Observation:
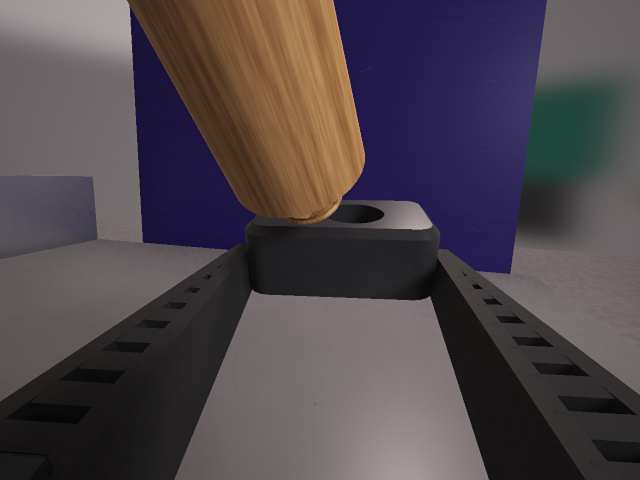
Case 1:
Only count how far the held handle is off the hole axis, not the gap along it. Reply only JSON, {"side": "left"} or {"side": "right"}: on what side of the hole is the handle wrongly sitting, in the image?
{"side": "left"}
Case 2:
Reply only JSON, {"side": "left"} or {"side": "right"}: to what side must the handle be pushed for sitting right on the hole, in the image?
{"side": "right"}
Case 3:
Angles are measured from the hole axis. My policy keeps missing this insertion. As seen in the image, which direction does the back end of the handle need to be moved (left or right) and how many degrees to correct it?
Right, 12 degrees
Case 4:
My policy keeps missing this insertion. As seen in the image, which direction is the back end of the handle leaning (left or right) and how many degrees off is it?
Left, 12 degrees
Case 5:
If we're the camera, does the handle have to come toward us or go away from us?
away from us
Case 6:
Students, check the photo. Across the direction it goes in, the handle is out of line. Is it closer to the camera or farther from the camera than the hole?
Closer
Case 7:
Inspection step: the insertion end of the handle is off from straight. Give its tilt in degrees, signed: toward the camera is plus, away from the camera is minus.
-30°
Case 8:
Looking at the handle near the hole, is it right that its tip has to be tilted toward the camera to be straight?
Yes
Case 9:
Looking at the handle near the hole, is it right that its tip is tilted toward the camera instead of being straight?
No
